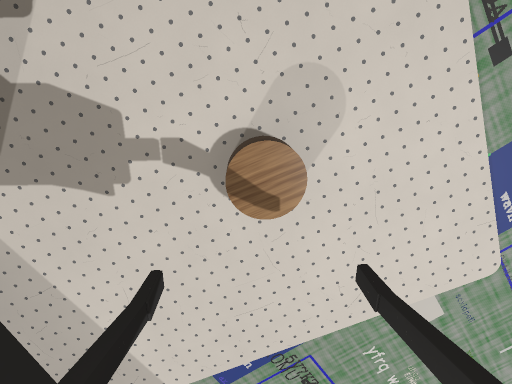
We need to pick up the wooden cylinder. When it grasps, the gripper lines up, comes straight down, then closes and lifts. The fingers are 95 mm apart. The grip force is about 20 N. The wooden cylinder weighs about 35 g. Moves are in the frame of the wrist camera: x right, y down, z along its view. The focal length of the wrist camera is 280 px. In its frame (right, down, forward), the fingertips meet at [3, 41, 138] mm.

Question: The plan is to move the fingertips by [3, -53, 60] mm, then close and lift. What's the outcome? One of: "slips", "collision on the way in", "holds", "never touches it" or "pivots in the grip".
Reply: holds

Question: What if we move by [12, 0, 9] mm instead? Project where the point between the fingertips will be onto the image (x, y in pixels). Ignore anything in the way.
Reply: [283, 270]

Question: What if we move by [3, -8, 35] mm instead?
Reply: [265, 245]

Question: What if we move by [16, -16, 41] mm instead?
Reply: [285, 231]

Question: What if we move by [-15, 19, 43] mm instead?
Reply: [237, 285]
